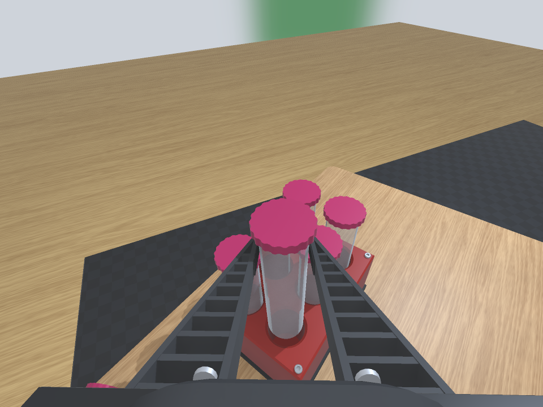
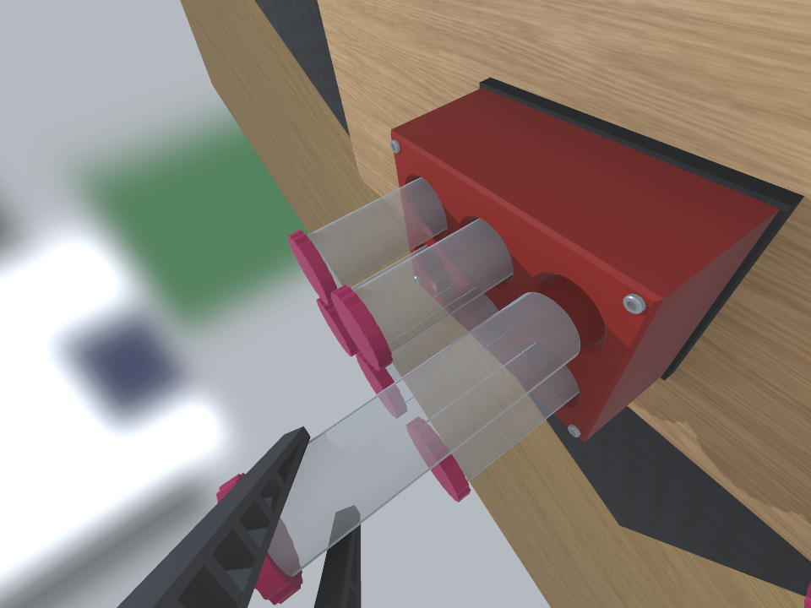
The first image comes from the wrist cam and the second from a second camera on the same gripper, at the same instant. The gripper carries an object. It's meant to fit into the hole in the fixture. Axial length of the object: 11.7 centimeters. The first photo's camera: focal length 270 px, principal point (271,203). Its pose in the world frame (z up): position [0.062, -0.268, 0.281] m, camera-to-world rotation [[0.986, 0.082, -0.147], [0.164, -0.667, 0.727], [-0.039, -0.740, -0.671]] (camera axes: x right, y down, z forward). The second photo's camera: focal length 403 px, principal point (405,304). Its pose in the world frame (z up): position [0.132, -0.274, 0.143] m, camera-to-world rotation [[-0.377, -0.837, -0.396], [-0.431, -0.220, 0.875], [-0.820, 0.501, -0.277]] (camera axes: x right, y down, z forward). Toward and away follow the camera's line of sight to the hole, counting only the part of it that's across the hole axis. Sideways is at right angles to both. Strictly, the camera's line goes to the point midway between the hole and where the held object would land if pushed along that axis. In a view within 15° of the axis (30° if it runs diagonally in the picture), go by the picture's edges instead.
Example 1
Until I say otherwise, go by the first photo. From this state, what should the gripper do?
It's lined up and straight, so slide it straight in.
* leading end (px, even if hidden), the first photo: (285,321)
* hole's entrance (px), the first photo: (286,325)
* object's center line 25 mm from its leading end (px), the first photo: (285,306)
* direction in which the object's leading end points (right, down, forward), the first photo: [0.04, 0.74, 0.67]
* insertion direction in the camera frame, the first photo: [0.04, 0.74, 0.67]
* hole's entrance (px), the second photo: (564,313)
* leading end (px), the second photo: (549,324)
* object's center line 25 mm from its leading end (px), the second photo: (498,362)
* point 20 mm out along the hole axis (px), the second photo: (523,342)
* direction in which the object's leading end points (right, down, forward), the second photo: [0.82, -0.51, 0.28]
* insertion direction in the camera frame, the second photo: [0.82, -0.50, 0.28]
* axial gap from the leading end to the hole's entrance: 6.7 mm
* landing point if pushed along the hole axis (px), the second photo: (562,314)
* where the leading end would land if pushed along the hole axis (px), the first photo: (285,324)
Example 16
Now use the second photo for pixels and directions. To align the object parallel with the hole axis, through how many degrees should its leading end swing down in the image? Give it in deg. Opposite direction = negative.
0
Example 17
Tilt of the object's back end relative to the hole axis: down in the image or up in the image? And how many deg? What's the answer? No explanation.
0°
